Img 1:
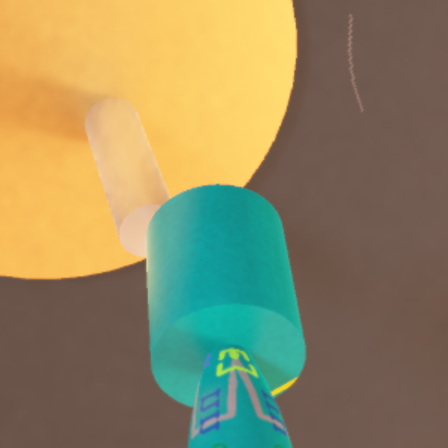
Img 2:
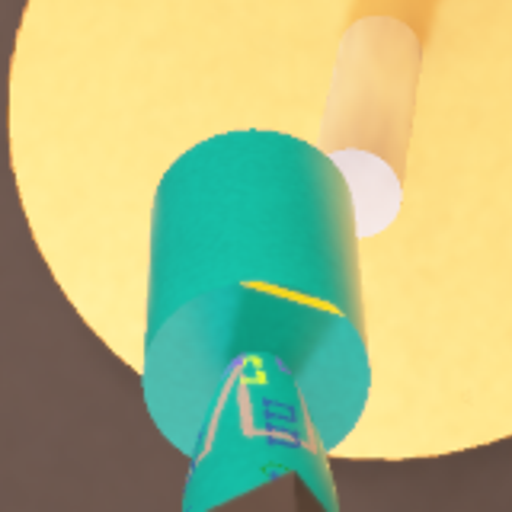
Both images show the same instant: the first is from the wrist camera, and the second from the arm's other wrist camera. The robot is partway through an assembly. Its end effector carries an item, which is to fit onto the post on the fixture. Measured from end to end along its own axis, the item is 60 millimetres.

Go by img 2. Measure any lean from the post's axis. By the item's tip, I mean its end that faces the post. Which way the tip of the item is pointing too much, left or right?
It points too much to the left.
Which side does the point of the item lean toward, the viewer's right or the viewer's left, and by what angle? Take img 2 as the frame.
The viewer's left, 9.6°
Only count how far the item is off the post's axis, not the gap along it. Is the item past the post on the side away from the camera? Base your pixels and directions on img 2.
No
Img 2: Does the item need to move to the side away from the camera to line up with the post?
Yes
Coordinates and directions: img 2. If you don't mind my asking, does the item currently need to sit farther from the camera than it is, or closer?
farther
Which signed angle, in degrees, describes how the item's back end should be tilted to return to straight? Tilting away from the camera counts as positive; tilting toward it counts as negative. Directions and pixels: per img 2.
-4.3°
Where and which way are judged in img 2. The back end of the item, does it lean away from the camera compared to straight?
Yes
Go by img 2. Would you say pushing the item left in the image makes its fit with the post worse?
Yes
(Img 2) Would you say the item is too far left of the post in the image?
Yes
